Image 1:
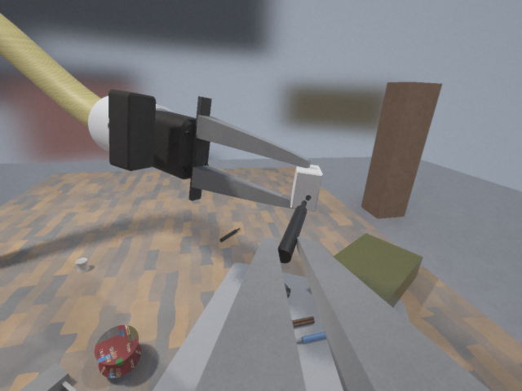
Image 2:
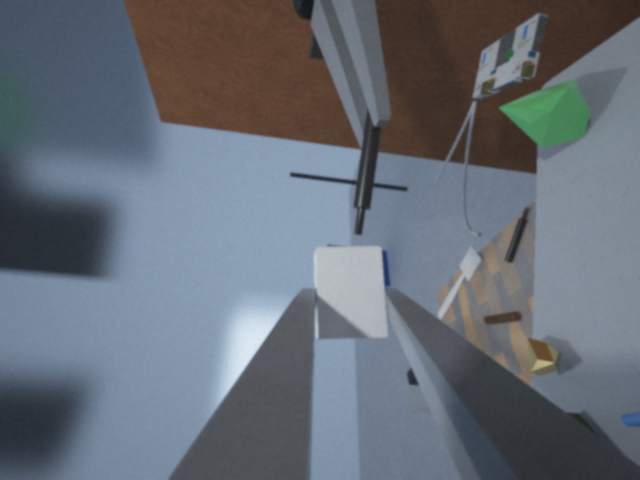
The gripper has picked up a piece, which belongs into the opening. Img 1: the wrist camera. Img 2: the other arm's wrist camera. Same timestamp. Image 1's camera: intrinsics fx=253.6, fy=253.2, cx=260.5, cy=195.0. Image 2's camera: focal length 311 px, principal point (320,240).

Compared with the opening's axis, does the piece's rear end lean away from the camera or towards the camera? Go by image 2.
Towards
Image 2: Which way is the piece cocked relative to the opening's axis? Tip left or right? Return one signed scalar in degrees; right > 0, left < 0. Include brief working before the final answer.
Tip at (357,234)
50 mm back along its center line: (372,131)
If it were straight, that would be at (352,137)
The difference has a component of 20.0 px right
At about 2.07 px/mm, that's 20.0 / 2.07 = 9.7 mm
Its rear end leans asin(9.7 / 50) = 11° that way, so its tip points left
=> -11
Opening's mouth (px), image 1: (308,198)
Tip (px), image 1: (304,202)
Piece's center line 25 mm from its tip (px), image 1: (297,220)
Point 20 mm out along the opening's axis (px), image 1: (309,206)
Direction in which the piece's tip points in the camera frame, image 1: [0.31, -0.40, 0.86]
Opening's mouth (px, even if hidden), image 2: (353,250)
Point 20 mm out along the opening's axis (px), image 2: (351,210)
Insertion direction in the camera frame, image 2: [0.03, 0.97, -0.23]
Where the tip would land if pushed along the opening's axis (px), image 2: (358,249)
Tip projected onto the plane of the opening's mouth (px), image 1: (304,199)
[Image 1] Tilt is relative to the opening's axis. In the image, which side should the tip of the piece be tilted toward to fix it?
Left
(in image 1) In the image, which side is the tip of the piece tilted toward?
Right
